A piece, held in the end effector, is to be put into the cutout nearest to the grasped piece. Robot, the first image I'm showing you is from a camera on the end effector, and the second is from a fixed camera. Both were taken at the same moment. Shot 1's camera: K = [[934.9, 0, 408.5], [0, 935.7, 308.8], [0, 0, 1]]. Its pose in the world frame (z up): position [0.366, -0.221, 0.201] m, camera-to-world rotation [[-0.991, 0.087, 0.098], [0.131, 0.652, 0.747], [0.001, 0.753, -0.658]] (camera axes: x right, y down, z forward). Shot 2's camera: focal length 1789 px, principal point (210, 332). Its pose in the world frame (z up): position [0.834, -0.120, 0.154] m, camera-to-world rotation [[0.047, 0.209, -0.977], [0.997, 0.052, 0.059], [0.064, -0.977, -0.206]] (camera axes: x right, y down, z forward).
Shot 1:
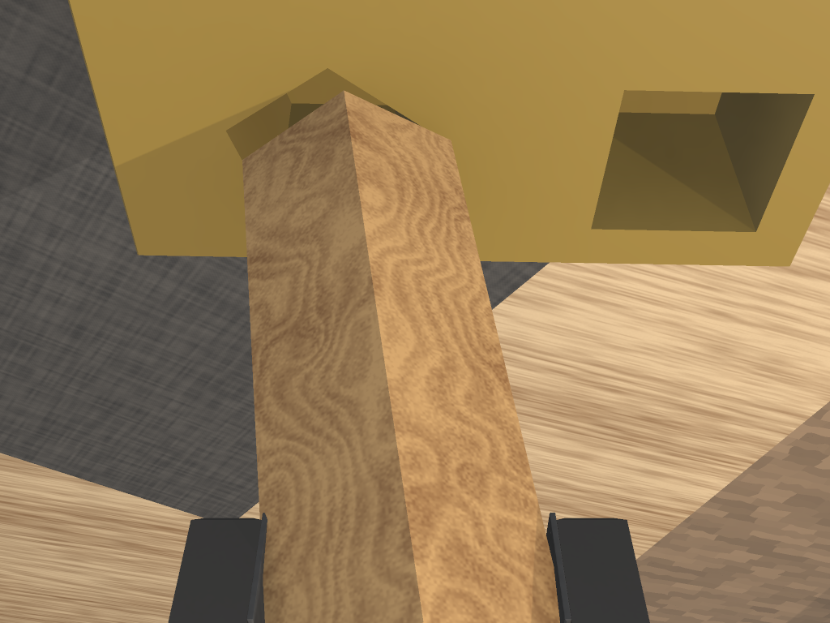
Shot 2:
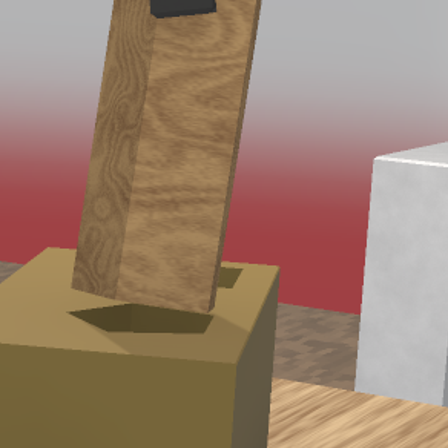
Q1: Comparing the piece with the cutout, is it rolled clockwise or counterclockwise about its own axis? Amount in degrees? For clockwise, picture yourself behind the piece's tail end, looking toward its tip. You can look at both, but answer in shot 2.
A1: Counterclockwise, 2°

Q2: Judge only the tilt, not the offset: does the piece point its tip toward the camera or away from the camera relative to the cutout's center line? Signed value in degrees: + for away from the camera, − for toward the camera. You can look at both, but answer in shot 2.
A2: -7

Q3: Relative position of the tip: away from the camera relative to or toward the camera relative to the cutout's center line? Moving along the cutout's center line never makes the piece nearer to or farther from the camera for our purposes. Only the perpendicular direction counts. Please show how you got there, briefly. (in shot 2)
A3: Shot 2: tip at (148, 300), cutout at (144, 319)
Shot 1: tip at (349, 174), cutout at (331, 159)
Let g be the gap along the axis, d the offset away from shot 2's camera, and s the offset to the right in shot 2
s ≈ 0.6 mm
In shot 2 it looks 4.7 mm out along the axis: 0.98 g + 0.2 d = 4.7
In shot 1 it looks 3.4 mm across the axis (right is positive): 0.97 d + 0.23 s = 3.4
Solving: g = 4.1 mm, d = 3.4 mm
Answer: Away

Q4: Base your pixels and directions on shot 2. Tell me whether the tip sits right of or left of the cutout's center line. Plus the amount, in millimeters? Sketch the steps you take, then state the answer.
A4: Tip at (148, 300), cutout at (144, 319)
Gap along the axis ≈ 4.1 mm
Pushed straight in, it lands at (147, 316)
Its miss has a component of 2.3 px right
Scale that way ≈ 3.98 px/mm
Offset = 2.3 / 3.98 = 0.6 mm
Answer: Right, 0.6 mm

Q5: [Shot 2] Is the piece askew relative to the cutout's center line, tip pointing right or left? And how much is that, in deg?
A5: Left, 5°

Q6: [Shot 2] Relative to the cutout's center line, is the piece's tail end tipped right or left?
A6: Right
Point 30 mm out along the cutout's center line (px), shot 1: (322, 275)
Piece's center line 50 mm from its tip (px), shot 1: (382, 405)
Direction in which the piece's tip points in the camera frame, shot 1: [-0.14, -0.80, 0.59]
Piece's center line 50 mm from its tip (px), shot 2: (178, 103)
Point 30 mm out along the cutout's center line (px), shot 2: (151, 200)
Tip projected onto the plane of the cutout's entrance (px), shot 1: (350, 160)

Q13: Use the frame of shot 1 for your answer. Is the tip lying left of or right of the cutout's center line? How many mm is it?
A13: Right, 3.4 mm

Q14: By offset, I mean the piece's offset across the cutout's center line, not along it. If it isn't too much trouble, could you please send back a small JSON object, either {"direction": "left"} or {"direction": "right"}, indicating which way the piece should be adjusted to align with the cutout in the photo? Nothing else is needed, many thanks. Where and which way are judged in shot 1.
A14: {"direction": "left"}
